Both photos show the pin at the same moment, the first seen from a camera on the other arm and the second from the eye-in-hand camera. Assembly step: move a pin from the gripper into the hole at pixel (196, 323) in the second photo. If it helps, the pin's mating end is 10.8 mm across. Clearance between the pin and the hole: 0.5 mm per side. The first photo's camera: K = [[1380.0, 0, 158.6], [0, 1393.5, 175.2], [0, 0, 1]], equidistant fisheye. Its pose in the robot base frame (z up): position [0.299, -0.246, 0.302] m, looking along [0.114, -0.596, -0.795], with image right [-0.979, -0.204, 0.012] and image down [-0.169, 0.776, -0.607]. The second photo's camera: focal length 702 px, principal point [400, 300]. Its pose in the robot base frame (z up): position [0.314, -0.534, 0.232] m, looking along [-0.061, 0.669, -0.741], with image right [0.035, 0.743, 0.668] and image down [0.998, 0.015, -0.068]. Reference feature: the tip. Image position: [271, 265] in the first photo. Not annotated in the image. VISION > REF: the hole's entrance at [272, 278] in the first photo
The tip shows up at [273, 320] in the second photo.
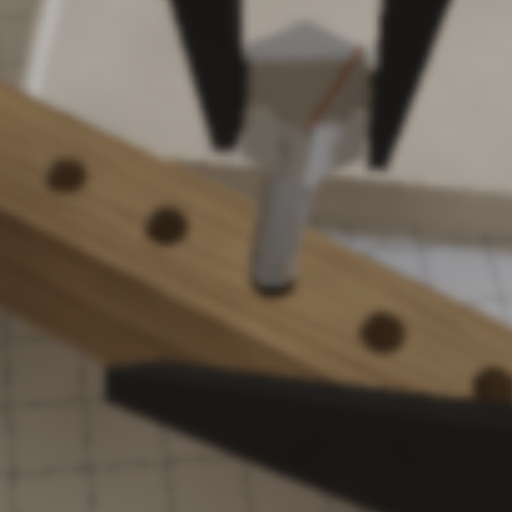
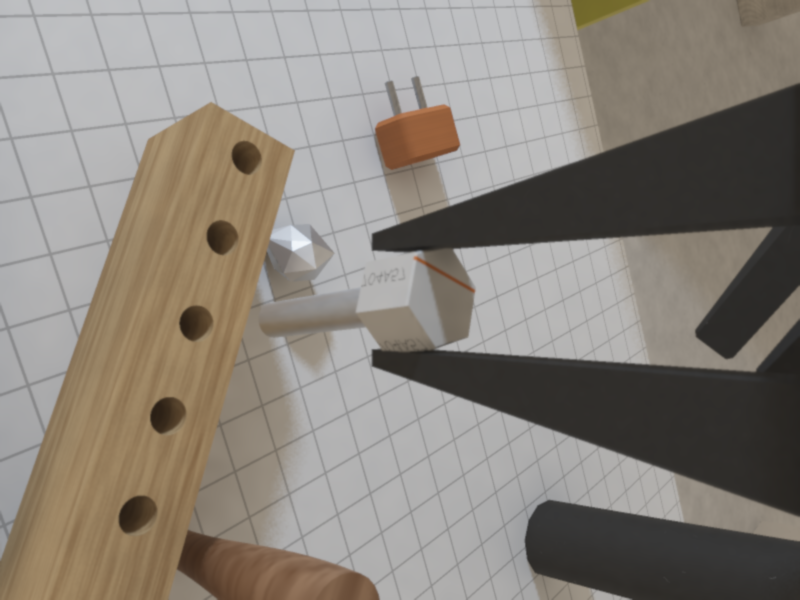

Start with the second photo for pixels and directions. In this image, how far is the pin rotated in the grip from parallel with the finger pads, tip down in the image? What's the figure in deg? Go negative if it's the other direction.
6

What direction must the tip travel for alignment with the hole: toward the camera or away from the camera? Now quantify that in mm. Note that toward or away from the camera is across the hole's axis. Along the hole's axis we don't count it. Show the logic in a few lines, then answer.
The second photo: tip at [273, 320], hole at [196, 323]
The first photo: tip at [271, 265], hole at [272, 278]
Let g be the gap along the axis, d the offset away from the second photo's camera, and s the offset downward in the second photo
s ≈ 1.1 mm
In the second photo it looks 22.6 mm out along the axis: 0.44 g + 0.9 d = 22.6
In the first photo it looks 2.7 mm out along the axis: 0.55 g - 0.83 d - 0.03 s = 2.7
Solving: g = 24.7 mm, d = 13.1 mm
Final answer: 13.1 mm toward

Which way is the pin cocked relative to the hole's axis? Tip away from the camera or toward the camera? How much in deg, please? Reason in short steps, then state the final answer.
If it were straight, the pin would be seen about 32° from end-on
It's seen about 36° from end-on
Its back end leans 36 - 32 = 4° away from the camera, so its tip points toward the camera
Final answer: 4 deg toward

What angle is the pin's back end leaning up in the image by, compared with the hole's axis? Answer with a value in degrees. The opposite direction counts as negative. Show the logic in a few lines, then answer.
Tip at [273, 320]
50 mm back along its center line: [387, 304]
If it were straight, that would be at [378, 310]
The difference has a component of 6.1 px up in the image
At about 3.92 px/mm, that's 6.1 / 3.92 = 1.6 mm
Its back end leans asin(1.6 / 50) = 2° that way, so its tip points down in the image
Final answer: 2
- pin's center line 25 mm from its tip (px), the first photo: [284, 205]
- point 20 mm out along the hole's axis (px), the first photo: [279, 230]
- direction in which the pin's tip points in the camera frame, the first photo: [-0.03, 0.55, 0.83]
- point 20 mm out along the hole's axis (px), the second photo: [227, 320]
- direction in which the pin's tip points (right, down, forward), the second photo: [-0.71, 0.10, 0.70]
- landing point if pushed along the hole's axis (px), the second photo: [233, 323]
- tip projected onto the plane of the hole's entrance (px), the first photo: [263, 323]
